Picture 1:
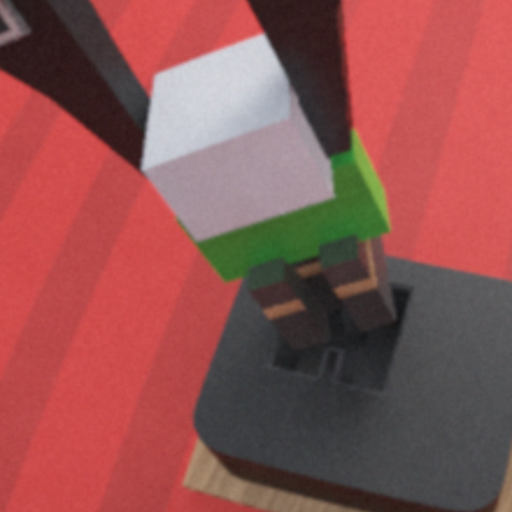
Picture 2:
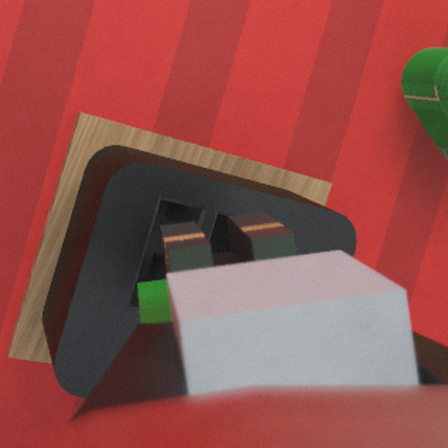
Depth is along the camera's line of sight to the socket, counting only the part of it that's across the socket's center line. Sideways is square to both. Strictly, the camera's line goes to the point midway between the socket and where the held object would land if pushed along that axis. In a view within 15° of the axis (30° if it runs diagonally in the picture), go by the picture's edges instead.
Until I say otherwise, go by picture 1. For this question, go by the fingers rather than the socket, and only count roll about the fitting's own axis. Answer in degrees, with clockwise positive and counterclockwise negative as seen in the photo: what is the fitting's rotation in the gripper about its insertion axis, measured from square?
-7.9°
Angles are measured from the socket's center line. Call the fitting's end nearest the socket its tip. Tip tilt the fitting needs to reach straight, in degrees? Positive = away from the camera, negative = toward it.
+9.6°
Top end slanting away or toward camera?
away
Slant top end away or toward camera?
toward
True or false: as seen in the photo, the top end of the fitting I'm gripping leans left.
True
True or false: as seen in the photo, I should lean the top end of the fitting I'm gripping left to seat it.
False
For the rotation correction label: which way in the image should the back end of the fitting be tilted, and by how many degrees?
Right, 13.1°
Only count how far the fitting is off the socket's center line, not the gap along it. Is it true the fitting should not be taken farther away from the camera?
Yes
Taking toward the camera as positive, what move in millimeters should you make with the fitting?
3 mm
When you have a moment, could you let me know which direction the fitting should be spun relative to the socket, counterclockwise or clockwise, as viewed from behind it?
Clockwise
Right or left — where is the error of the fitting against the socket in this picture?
Right
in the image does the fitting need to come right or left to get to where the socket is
left
